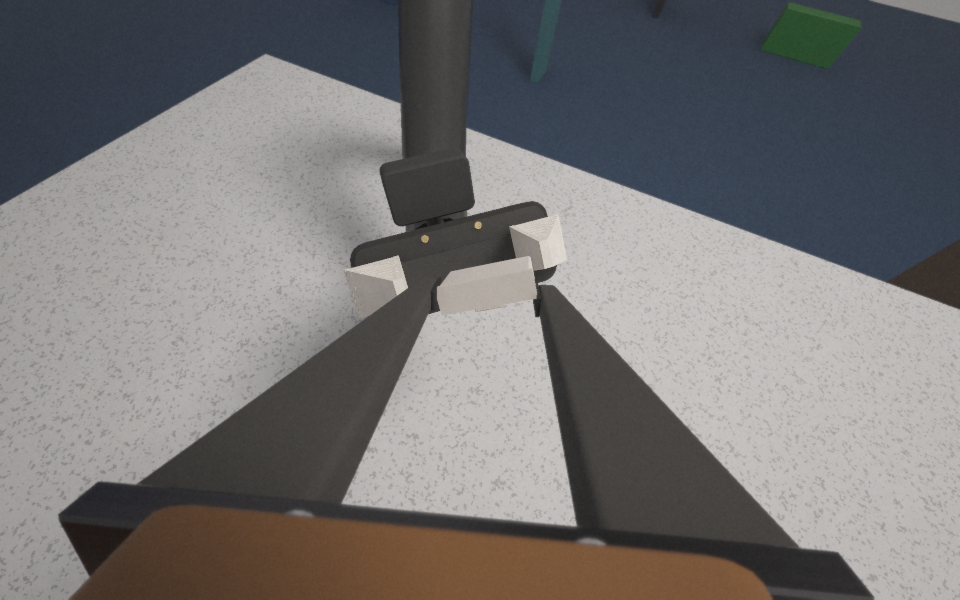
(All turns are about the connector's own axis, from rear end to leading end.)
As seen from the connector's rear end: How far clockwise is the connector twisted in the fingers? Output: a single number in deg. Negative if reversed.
-16

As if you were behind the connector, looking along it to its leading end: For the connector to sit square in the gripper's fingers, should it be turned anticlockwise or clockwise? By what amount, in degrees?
Clockwise, 16 degrees
